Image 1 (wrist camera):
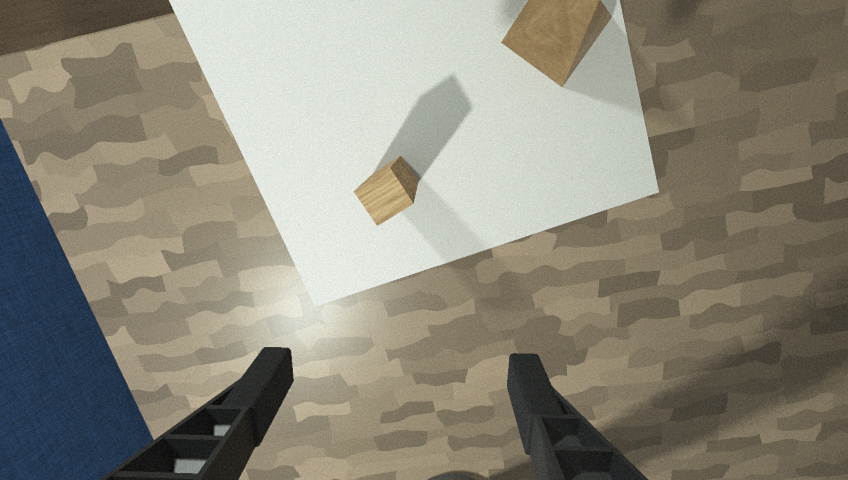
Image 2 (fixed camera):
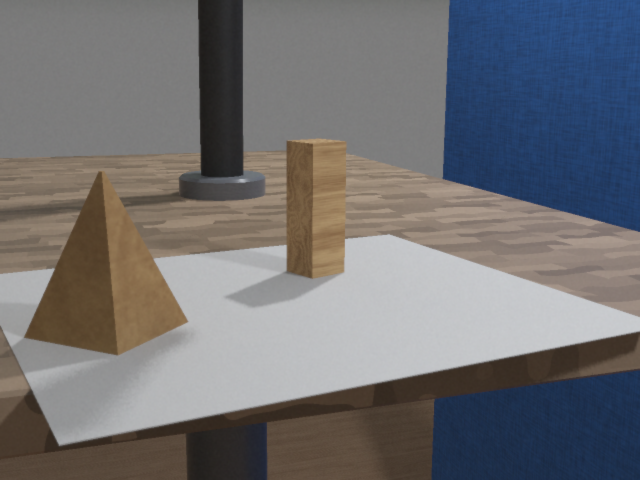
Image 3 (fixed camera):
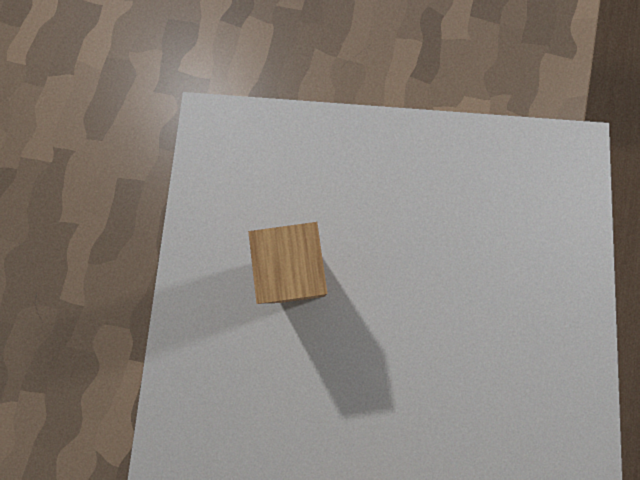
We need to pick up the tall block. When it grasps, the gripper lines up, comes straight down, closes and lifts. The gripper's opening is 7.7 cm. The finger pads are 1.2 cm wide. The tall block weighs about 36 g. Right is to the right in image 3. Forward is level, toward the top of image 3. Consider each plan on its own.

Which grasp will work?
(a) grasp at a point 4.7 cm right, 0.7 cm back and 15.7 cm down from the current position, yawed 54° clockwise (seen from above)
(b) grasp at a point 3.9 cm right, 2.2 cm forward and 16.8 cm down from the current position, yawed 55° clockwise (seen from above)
(a)

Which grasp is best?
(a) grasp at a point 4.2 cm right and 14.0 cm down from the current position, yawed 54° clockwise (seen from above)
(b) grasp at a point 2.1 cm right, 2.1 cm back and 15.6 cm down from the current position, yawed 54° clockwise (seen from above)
(a)

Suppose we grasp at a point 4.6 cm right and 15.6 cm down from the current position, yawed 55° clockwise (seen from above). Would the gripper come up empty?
No.

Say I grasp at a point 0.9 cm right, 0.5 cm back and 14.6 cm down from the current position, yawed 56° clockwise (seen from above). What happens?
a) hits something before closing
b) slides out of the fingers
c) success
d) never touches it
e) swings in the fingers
a

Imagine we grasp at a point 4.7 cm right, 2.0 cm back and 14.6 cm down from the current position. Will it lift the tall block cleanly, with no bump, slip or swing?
No

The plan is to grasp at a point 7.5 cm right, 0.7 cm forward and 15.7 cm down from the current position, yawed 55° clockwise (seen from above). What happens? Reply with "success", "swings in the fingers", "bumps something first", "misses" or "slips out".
bumps something first

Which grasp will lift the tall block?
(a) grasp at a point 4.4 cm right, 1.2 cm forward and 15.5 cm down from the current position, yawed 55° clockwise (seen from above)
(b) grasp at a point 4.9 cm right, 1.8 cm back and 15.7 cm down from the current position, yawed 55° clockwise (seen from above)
(a)
